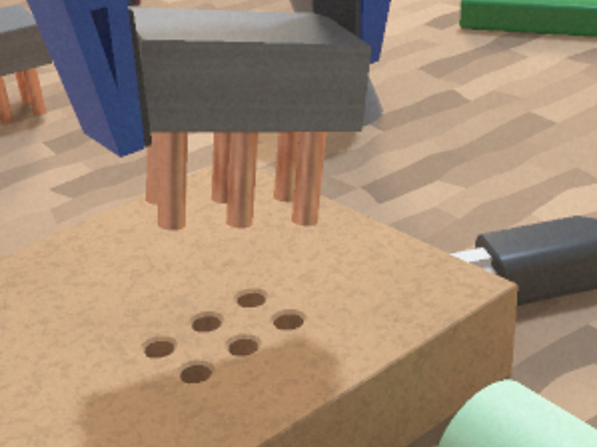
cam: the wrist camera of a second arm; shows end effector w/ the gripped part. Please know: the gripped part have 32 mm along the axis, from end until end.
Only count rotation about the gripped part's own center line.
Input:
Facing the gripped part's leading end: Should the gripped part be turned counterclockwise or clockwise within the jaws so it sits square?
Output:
Clockwise
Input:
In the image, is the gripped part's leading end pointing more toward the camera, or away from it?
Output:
Away
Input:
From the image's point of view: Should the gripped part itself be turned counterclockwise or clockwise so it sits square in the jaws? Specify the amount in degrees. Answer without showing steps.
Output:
22° counterclockwise
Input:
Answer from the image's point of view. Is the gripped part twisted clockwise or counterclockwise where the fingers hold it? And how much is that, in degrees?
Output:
22° clockwise
